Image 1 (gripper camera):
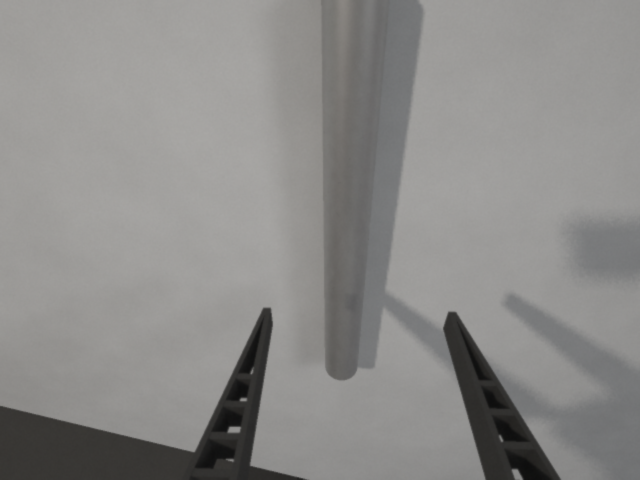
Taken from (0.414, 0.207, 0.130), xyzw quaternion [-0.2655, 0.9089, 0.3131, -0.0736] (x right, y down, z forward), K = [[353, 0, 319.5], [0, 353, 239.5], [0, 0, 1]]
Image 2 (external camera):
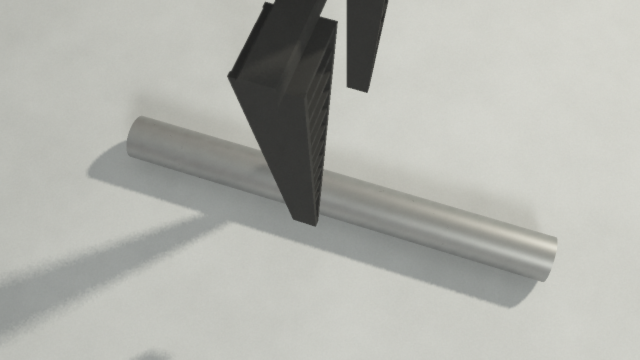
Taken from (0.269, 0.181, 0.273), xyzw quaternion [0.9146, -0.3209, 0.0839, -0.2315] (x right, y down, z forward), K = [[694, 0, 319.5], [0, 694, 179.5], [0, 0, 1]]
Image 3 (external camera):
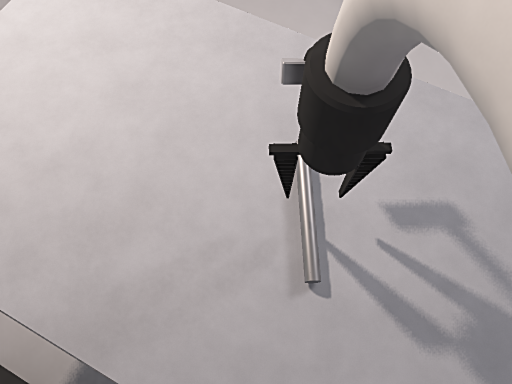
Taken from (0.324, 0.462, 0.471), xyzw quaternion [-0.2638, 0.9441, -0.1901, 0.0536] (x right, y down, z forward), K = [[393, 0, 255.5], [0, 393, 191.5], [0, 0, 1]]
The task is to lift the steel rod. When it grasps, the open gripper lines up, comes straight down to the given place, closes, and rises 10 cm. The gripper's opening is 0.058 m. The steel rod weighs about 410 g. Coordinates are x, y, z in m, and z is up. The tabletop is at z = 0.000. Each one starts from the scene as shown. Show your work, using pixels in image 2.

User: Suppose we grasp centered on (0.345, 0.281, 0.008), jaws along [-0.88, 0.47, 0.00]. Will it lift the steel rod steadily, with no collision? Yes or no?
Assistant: Open fingertips: (241, 227) and (376, 204)
Their height above the table: 0.008 m
Way in: a finger hits the steel rod at (379, 198).
Answer: No

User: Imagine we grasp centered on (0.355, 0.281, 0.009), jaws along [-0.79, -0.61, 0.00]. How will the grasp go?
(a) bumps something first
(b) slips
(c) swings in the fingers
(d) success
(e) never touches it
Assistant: Open fingertips: (311, 264) and (342, 145)
Their height above the table: 0.009 m
Way in: clear.
The fingers overlap it by 0.010 m from their tips.
Width at the pads: 0.019 m
Once gripped, the pads press on it head-on.
Weight: about 410 g
Center of mass: (333, 195), 0.002 m horizontally from the middle of where it's gripped
The pads can hold that.
Answer: d

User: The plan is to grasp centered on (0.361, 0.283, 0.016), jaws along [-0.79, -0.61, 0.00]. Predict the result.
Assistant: Open fingertips: (318, 245) and (349, 126)
Their height above the table: 0.016 m
Way in: clear.
The fingers overlap it by 0.003 m from their tips.
They meet a corner or a slope.
That's too steep for friction to hold.
Answer: It slips out of the fingers as they lift.

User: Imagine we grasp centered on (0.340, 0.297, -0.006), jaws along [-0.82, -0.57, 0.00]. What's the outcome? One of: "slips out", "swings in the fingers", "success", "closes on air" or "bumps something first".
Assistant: Open fingertips: (258, 270) and (298, 158)
Their height above the table: -0.006 m
Way in: a finger hits the table at (264, 273).
Answer: bumps something first

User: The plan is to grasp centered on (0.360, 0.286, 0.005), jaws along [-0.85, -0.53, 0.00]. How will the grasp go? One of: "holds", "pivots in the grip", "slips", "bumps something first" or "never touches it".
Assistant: Open fingertips: (307, 250) and (350, 139)
Their height above the table: 0.005 m
Way in: clear.
The fingers overlap it by 0.015 m from their tips.
Width at the pads: 0.018 m
Once gripped, the pads press on it head-on.
Weight: about 410 g
Center of mass: (333, 195), 0.003 m horizontally from the middle of where it's gripped
The pads can hold that.
Answer: holds

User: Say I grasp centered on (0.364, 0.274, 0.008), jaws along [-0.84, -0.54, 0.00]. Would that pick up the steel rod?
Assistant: Open fingertips: (333, 263) and (374, 148)
Their height above the table: 0.008 m
Way in: clear.
The fingers overlap it by 0.011 m from their tips.
Width at the pads: 0.018 m
Once gripped, the pads press on it head-on.
Weight: about 410 g
Center of mass: (333, 195), 0.009 m horizontally from the middle of where it's gripped
The pads can hold that.
Answer: Yes

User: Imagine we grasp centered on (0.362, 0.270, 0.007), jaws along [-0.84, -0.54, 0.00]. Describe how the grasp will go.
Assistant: Open fingertips: (334, 275) and (375, 158)
Their height above the table: 0.007 m
Way in: clear.
The fingers overlap it by 0.012 m from their tips.
Width at the pads: 0.018 m
Once gripped, the pads press on it head-on.
Weight: about 410 g
Center of mass: (333, 195), 0.011 m horizontally from the middle of where it's gripped
The pads can hold that.
Answer: It's held firmly, and lifts cleanly.

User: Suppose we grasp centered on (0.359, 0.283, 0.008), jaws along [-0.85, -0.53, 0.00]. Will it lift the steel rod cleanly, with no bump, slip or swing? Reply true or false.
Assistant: Open fingertips: (308, 253) and (351, 140)
Their height above the table: 0.008 m
Way in: clear.
The fingers overlap it by 0.011 m from their tips.
Width at the pads: 0.018 m
Once gripped, the pads press on it head-on.
Weight: about 410 g
Center of mass: (333, 195), 0.001 m horizontally from the middle of where it's gripped
The pads can hold that.
Answer: true
